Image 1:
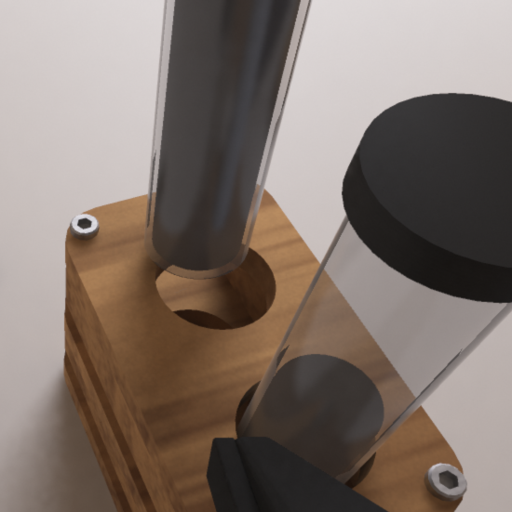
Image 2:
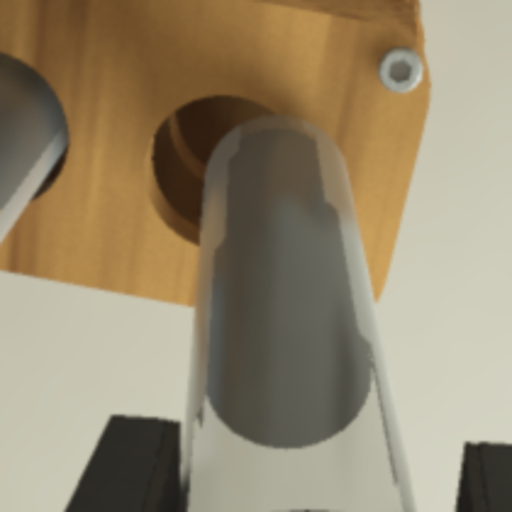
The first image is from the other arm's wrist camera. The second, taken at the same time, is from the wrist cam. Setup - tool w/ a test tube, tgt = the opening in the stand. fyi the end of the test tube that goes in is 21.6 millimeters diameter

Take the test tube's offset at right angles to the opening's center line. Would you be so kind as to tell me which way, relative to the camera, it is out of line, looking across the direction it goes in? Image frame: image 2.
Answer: Toward the camera
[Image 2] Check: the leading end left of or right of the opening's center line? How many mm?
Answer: Right, 7.9 mm
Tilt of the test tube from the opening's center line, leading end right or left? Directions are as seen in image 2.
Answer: Left
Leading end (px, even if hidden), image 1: (195, 245)
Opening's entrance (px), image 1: (215, 280)
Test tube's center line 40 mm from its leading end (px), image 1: (224, 68)
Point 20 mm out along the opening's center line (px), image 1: (236, 213)
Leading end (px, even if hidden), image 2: (276, 183)
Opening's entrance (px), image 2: (224, 176)
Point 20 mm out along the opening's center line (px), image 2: (210, 223)
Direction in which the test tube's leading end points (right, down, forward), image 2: [0.02, -0.51, 0.86]
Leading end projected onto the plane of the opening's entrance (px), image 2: (277, 176)
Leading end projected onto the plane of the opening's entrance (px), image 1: (192, 254)
